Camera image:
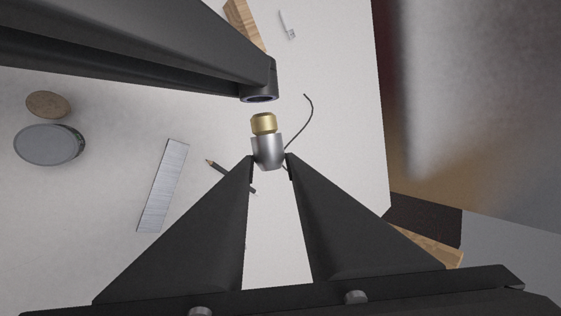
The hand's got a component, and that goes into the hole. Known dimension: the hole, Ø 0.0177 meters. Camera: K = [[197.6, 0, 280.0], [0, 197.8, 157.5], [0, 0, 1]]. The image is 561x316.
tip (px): (262, 113)
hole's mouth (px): (259, 99)
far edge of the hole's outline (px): (260, 101)
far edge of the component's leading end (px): (262, 114)
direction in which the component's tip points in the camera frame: [-0.16, -0.98, -0.10]
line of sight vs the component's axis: 83 degrees
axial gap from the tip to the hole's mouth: 10 mm
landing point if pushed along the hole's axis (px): (260, 98)

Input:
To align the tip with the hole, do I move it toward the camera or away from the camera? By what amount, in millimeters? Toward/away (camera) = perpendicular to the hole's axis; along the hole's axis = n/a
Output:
Can't tell exactly from this view: probably between 1 mm toward and 13 mm away. A closer look or another angle would help.

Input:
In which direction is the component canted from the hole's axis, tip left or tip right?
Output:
left

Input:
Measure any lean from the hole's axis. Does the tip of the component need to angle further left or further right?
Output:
Further right

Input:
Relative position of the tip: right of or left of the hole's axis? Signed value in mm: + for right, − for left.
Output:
1
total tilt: 4 degrees
